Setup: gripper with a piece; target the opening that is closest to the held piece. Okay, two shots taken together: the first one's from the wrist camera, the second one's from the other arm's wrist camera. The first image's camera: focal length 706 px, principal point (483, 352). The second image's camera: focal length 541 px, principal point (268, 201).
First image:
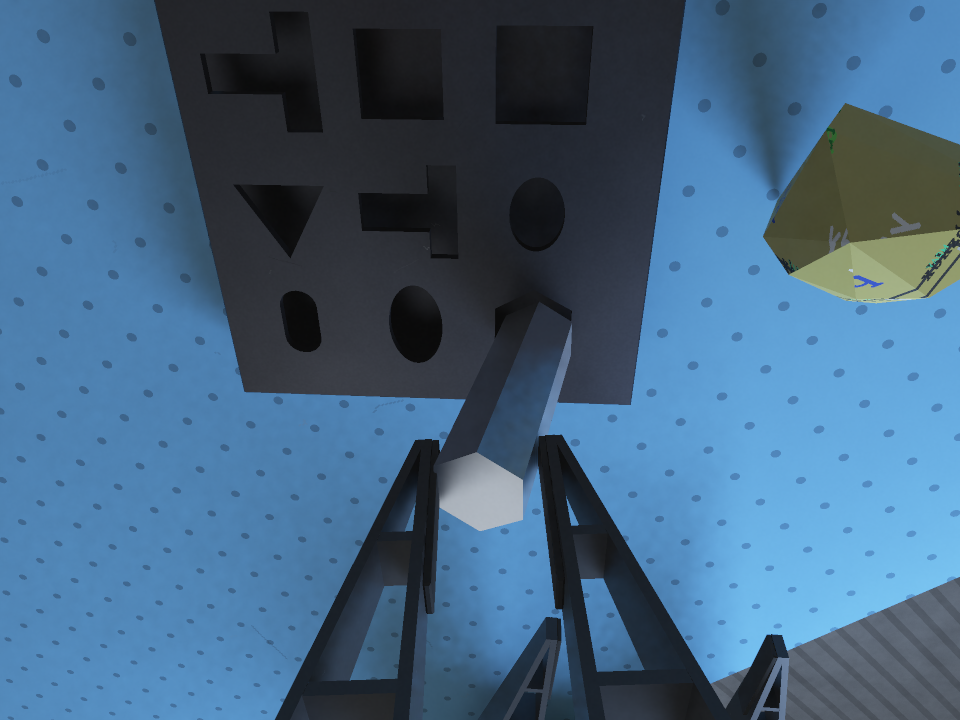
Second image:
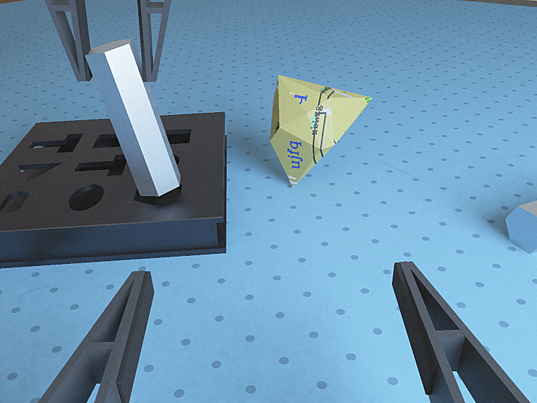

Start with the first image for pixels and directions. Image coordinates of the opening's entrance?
(532, 328)

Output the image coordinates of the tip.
(538, 335)

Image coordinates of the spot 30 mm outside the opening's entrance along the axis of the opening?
(532, 391)

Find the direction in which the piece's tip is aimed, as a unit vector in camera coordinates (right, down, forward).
[0.25, -0.51, 0.82]

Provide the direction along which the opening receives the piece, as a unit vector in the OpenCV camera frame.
[0.06, -0.54, 0.84]

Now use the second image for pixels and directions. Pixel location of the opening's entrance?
(158, 192)

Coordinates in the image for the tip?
(160, 185)

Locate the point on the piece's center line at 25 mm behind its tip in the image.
(142, 136)

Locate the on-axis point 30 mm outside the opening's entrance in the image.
(148, 132)

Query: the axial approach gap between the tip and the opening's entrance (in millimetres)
3.4

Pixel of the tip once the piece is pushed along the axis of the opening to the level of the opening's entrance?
(161, 192)

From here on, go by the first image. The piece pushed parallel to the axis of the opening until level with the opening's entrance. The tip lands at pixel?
(538, 329)

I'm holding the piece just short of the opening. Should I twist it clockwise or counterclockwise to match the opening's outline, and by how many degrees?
Clockwise, 2 degrees.

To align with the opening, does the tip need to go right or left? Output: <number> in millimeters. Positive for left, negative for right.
+1.7

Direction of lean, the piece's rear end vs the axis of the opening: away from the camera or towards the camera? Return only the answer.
towards

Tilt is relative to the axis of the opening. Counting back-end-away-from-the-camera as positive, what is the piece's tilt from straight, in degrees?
-2 degrees

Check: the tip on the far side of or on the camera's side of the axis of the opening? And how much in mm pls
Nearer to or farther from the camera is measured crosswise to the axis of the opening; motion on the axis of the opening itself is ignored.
0.1 mm to the far side
